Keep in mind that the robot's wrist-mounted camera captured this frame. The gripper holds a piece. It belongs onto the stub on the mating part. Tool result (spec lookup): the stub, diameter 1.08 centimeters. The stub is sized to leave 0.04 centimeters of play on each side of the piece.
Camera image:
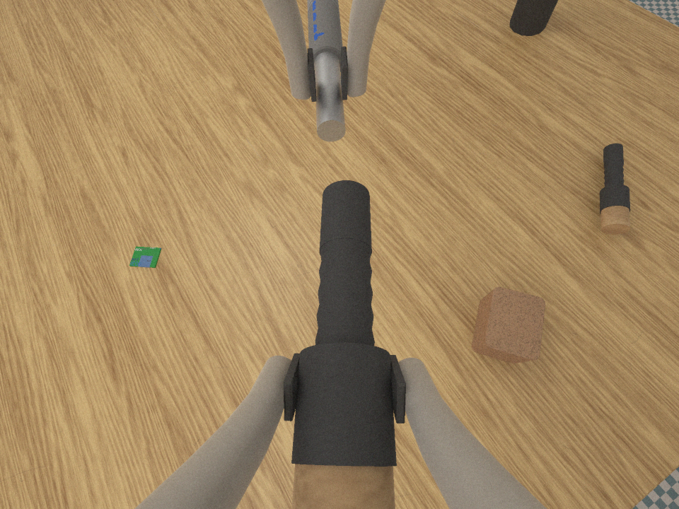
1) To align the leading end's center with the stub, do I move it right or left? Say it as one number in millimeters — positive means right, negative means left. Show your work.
Leading end at [346, 196], stub at [331, 131]
Gap along the axis ≈ 28.3 mm
Pushed straight on, it lands at [340, 134]
Its miss has a component of 9.4 px right
Scale that way ≈ 2.64 px/mm
Offset = 9.4 / 2.64 = 3.6 mm
=> -3.6
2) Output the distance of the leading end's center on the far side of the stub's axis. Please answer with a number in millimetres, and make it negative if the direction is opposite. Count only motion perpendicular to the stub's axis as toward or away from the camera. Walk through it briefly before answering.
Leading end at [346, 196], stub at [331, 131]
Gap along the axis ≈ 28.3 mm
Pushed straight on, it lands at [340, 134]
Its miss has a component of 3.5 px farther from the camera
Scale that way ≈ 1.98 px/mm
Offset = 3.5 / 1.98 = 1.8 mm
=> 1.8
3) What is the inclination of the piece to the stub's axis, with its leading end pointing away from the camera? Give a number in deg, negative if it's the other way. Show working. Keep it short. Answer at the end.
If it were straight, the piece would be seen about 56° from end-on
It's seen about 49° from end-on
Its rear end leans 56 - 49 = 7° closer to the camera, so its leading end points farther from the camera
=> 7
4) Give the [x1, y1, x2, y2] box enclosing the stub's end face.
[317, 120, 345, 141]
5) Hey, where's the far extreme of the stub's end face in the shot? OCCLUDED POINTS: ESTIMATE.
[332, 141]
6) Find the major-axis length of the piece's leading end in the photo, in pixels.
47
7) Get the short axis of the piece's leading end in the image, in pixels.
31
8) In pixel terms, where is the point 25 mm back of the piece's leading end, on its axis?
[345, 258]
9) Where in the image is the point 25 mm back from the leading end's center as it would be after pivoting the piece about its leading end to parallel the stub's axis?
[351, 262]
